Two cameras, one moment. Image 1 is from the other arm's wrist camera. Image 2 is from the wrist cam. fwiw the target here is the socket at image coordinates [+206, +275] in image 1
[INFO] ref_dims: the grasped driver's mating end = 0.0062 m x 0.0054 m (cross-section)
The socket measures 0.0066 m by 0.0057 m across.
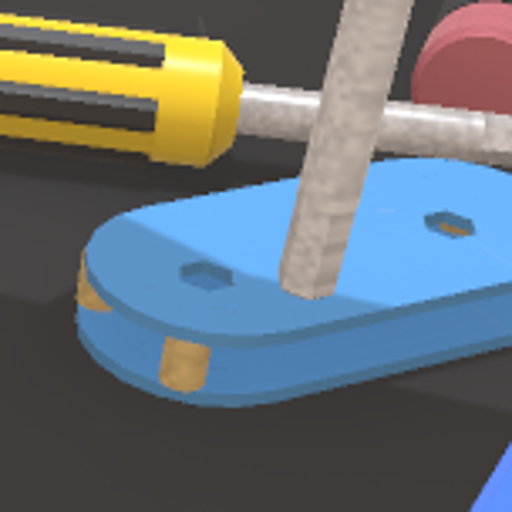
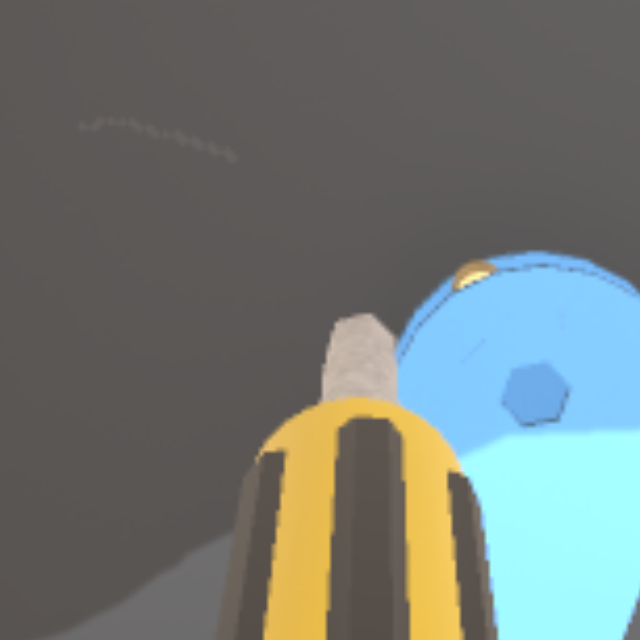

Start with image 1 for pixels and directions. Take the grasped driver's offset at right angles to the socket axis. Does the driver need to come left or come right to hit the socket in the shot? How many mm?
Left, 10.3 mm
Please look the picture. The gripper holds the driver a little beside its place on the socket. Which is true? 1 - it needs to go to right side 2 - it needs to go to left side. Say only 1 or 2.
2
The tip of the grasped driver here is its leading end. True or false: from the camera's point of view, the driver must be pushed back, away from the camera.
True
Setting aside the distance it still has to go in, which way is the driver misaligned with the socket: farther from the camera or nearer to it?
Nearer
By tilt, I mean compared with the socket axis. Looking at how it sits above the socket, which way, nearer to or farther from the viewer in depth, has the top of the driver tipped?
Away from the viewer
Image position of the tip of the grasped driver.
(304, 287)
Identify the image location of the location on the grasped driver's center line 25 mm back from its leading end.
(363, 60)
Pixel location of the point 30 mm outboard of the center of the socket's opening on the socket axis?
(252, 21)
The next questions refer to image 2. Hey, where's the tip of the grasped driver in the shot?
(361, 344)
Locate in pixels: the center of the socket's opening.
(535, 394)
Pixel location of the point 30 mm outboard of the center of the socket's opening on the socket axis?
(567, 481)
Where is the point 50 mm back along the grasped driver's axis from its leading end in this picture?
(356, 539)
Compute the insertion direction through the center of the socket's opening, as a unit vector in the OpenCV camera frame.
[-0.02, -0.20, 0.98]
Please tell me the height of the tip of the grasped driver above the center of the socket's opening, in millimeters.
8.5 mm
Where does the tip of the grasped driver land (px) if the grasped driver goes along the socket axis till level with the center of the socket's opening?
(359, 325)
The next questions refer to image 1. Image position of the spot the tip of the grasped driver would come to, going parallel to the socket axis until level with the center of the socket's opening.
(289, 358)
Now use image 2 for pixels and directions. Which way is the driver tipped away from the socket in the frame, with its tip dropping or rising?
rising
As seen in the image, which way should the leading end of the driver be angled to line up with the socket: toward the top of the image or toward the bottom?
bottom
